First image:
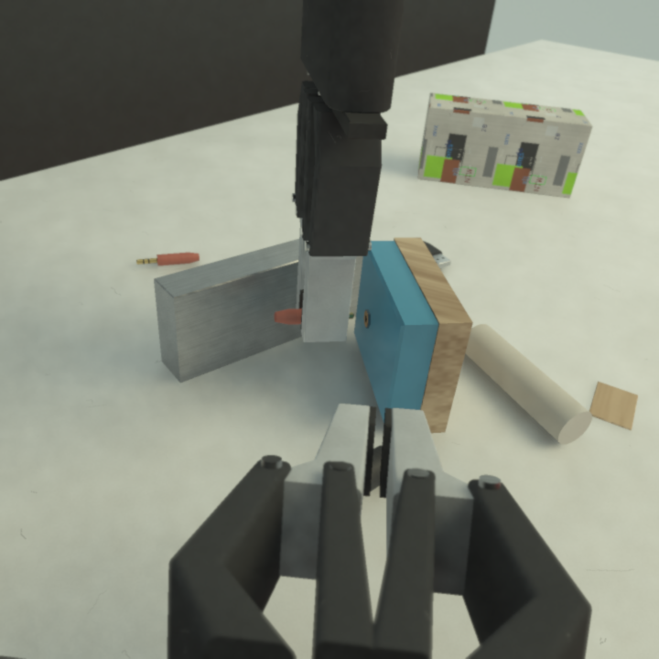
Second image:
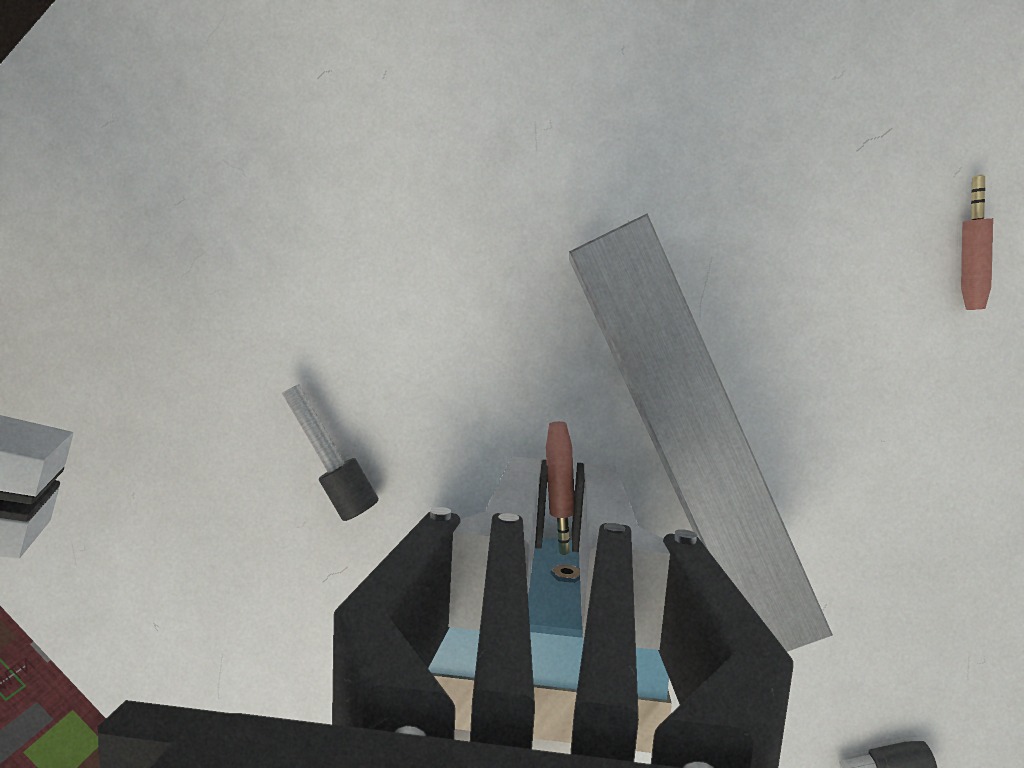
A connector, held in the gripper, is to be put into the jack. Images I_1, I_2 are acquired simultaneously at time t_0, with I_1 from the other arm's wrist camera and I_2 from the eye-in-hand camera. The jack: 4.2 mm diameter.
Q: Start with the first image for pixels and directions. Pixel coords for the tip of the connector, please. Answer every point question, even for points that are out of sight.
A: (353, 315)

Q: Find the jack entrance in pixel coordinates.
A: (366, 318)

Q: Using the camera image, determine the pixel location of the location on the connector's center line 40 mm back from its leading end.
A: (280, 316)

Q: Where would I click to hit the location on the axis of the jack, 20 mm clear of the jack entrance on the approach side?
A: (329, 319)

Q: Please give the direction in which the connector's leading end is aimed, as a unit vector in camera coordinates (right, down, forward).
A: [0.95, -0.02, 0.32]

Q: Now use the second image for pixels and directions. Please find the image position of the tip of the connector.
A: (564, 552)

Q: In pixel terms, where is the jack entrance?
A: (566, 571)

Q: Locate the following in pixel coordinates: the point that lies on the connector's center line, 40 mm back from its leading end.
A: (558, 432)

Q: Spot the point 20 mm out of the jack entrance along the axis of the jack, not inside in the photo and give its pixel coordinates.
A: (571, 512)

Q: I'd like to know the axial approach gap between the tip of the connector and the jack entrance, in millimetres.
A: 7.6 mm

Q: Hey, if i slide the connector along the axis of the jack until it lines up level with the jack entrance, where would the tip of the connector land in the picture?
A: (562, 575)

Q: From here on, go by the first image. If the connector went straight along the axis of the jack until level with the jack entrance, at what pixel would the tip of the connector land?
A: (367, 315)

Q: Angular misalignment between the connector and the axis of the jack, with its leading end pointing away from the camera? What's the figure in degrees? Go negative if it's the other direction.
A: 9

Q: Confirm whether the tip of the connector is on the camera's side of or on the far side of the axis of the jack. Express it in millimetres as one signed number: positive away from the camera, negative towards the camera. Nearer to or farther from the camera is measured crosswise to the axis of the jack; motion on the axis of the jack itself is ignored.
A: -2.9

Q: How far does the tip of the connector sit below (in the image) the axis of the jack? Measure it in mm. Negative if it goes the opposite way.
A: -1.9

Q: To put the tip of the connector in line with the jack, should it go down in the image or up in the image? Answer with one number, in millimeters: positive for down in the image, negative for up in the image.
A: 1.9

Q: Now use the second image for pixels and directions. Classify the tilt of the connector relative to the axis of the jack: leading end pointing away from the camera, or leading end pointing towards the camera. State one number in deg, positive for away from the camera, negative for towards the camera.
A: 5

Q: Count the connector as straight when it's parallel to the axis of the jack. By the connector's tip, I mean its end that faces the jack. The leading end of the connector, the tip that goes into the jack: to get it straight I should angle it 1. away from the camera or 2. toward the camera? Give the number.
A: 2
